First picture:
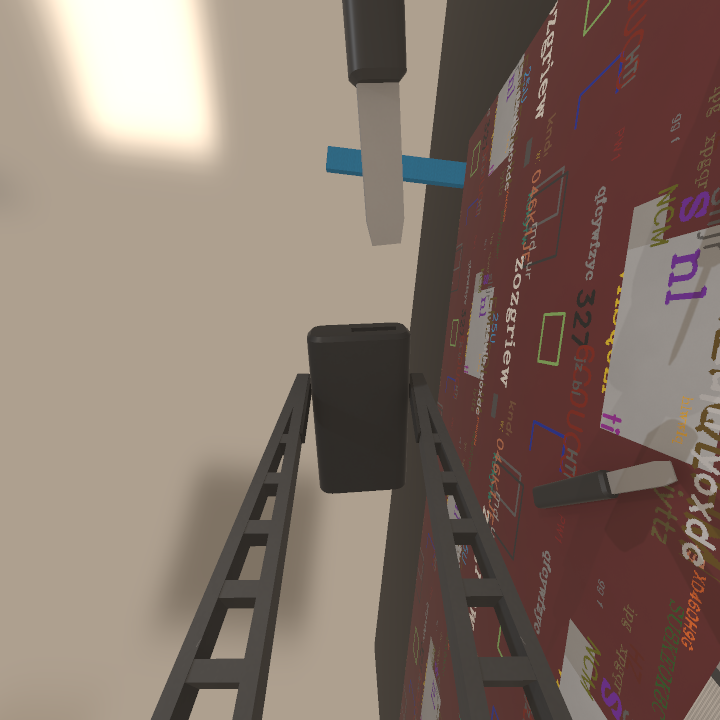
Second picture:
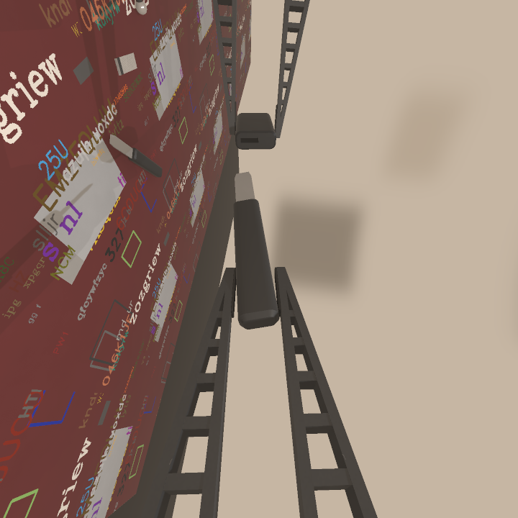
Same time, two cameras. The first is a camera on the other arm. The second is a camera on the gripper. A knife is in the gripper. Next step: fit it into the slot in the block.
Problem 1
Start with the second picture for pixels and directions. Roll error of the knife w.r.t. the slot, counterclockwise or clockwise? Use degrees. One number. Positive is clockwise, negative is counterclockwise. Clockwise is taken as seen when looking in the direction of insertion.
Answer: -8
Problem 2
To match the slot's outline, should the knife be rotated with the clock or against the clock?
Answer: with
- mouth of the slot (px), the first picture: (374, 328)
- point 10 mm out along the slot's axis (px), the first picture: (374, 299)
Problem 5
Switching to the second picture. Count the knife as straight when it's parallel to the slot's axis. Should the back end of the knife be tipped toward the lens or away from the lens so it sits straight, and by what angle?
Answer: Toward the lens, 2°
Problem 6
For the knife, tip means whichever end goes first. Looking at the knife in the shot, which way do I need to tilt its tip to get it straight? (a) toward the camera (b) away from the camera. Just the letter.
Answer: b
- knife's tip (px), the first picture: (386, 244)
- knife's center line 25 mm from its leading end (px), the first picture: (382, 164)
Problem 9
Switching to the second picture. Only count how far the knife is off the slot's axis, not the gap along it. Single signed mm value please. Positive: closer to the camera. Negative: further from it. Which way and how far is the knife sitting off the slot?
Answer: -17
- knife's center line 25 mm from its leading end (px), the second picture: (244, 189)
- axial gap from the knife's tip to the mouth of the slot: 25 mm
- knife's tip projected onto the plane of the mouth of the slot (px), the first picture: (386, 313)
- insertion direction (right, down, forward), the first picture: [0.02, 0.92, 0.38]
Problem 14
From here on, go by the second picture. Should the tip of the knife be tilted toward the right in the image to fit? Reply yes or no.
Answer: yes
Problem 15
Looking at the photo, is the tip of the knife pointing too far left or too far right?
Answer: It's pointing too far left.
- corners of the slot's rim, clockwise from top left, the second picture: (240, 138), (258, 137), (258, 142), (240, 142)
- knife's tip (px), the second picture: (242, 173)
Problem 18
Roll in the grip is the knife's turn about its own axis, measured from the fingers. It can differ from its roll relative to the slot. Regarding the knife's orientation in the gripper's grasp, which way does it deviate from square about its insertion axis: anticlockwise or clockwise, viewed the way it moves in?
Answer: Anticlockwise
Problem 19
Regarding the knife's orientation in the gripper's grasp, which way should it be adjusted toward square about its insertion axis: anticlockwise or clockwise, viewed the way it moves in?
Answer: Clockwise
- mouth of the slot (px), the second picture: (249, 140)
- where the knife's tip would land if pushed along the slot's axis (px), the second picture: (242, 161)
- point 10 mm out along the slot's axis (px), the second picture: (249, 144)
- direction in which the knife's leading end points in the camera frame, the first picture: [0.08, 0.94, 0.34]
